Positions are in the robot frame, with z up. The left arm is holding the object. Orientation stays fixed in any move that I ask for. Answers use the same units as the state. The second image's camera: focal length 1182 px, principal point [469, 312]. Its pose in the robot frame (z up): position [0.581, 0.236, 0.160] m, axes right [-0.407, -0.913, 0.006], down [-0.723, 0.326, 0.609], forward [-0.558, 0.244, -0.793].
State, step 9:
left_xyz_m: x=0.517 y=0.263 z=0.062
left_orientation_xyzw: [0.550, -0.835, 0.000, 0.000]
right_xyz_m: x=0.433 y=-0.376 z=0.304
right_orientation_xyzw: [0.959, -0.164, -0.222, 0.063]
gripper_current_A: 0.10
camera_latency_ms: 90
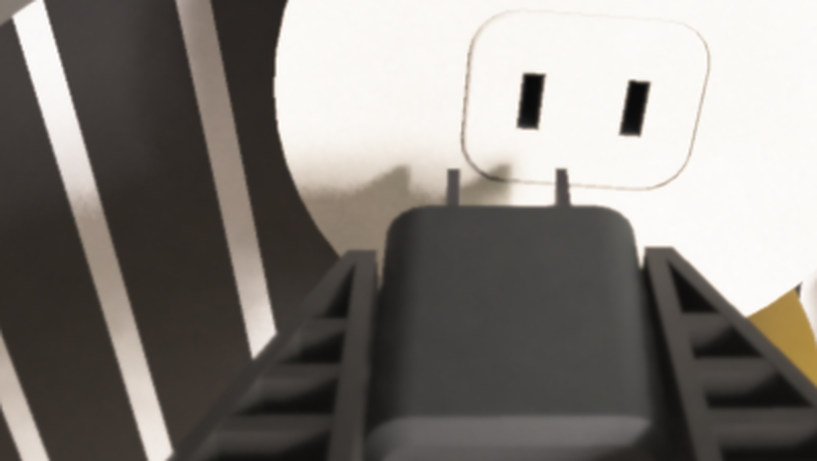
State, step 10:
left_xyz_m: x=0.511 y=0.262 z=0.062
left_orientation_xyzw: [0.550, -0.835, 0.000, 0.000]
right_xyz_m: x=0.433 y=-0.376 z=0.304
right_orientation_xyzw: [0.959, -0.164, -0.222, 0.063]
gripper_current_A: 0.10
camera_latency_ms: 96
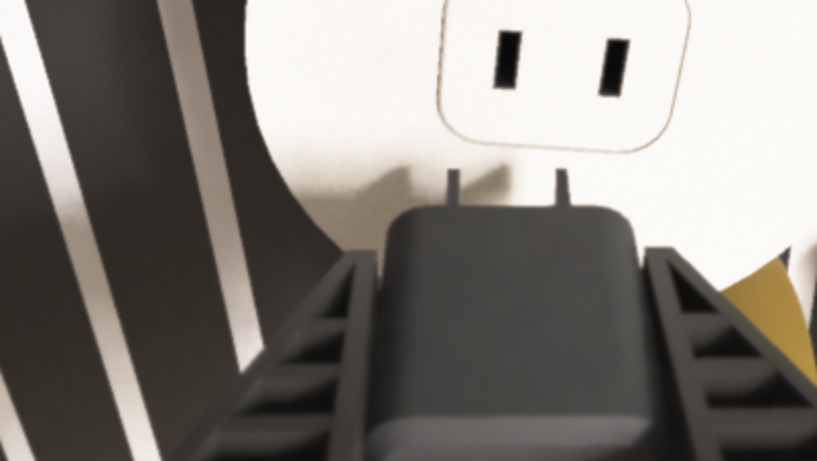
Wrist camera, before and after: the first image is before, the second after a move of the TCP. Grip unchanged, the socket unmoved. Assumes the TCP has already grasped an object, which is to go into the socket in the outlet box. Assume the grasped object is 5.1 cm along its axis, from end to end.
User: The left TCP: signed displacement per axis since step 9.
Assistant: x=-0.006 y=-0.001 z=0.000
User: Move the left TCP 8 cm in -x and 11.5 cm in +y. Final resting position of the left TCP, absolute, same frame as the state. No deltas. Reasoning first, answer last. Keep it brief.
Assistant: Now at x=0.511 y=0.262 z=0.062
Move by x=-0.080 y=0.115 z=0.000
x: 0.511 - 0.080 = 0.431
y: 0.262 + 0.115 = 0.377
z: 0.062 + 0.000 = 0.062
Answer: x=0.431 y=0.377 z=0.062
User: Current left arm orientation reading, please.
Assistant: [0.550, -0.835, 0.000, 0.000]
